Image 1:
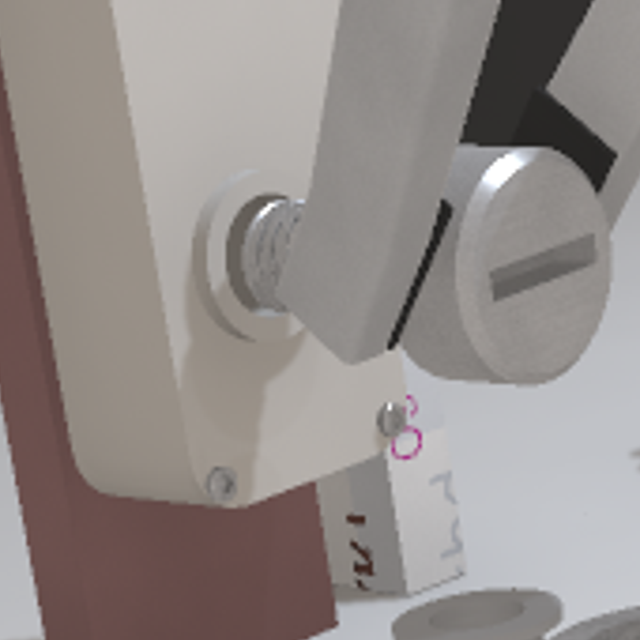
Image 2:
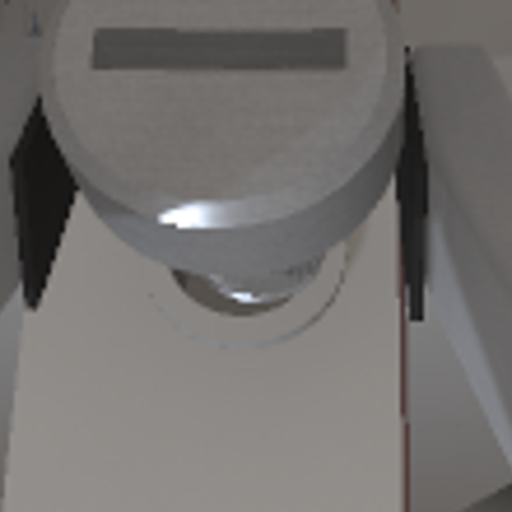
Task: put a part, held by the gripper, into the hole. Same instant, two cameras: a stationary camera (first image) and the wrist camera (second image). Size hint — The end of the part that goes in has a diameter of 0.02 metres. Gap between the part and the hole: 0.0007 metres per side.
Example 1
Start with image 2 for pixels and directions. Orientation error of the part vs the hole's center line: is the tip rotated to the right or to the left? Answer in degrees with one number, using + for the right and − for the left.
+1.7

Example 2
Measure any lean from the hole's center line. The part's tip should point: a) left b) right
a

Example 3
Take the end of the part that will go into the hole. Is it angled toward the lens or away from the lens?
Toward the lens

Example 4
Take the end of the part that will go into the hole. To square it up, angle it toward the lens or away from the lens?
Away from the lens

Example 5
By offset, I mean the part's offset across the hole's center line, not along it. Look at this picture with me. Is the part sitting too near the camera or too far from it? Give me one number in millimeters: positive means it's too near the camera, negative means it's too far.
+1 mm
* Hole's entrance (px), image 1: (271, 255)
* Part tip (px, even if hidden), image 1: (280, 255)
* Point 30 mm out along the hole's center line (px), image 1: (393, 258)
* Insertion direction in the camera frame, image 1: [-0.71, -0.07, 0.70]
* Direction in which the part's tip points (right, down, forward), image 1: [-0.73, -0.08, 0.68]
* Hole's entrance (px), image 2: (241, 247)
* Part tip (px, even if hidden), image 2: (259, 240)
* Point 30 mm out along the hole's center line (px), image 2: (229, 175)
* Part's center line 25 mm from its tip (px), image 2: (245, 175)
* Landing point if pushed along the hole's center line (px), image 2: (261, 252)
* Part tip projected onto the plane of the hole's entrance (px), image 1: (258, 255)

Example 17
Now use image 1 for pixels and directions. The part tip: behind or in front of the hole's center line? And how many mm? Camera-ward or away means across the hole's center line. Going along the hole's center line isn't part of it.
In front, 3 mm

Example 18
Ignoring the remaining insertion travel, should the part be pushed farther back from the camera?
Yes.
